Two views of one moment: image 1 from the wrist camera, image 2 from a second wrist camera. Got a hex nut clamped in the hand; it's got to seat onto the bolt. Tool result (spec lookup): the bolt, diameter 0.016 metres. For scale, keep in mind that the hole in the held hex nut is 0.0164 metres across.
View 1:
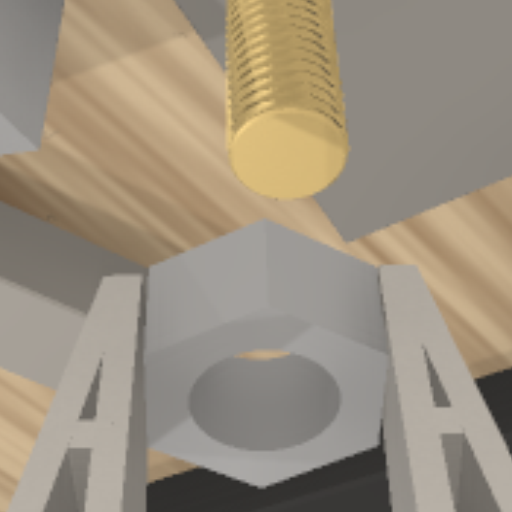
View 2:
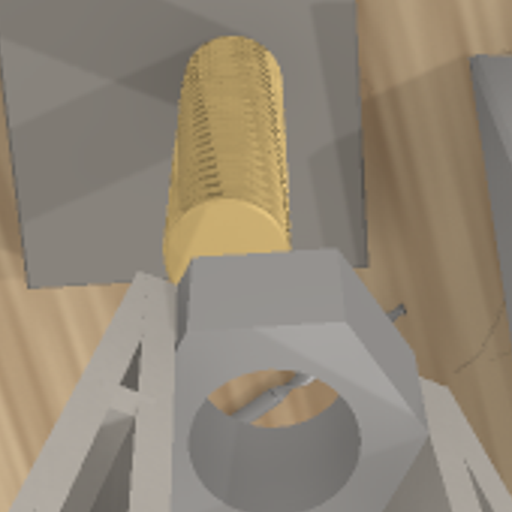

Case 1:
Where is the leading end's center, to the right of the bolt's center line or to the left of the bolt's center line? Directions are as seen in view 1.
Left

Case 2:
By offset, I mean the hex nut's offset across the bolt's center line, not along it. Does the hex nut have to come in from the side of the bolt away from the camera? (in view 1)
Yes

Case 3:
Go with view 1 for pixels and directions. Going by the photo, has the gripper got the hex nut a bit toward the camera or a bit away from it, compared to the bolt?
A bit away from the camera, 3.4 mm.
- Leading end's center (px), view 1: [261, 311]
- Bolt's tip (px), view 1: [288, 156]
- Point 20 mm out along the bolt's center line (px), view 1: [295, 266]
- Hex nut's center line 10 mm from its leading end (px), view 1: [263, 376]
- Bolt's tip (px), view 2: [226, 257]
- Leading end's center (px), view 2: [272, 360]
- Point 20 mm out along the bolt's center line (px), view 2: [223, 353]
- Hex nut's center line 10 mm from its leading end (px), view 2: [274, 420]
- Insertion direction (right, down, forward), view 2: [-0.01, -0.27, 0.96]
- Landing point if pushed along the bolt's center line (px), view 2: [269, 245]
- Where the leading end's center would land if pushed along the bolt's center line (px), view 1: [256, 178]
